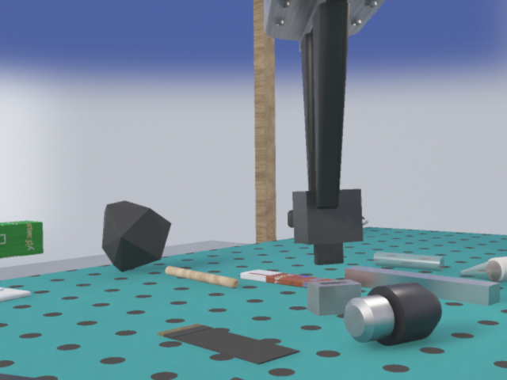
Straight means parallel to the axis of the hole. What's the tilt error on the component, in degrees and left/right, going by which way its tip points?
2.1° right

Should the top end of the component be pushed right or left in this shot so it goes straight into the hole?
Right.

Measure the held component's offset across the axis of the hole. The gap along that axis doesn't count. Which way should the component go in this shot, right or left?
It should go right.
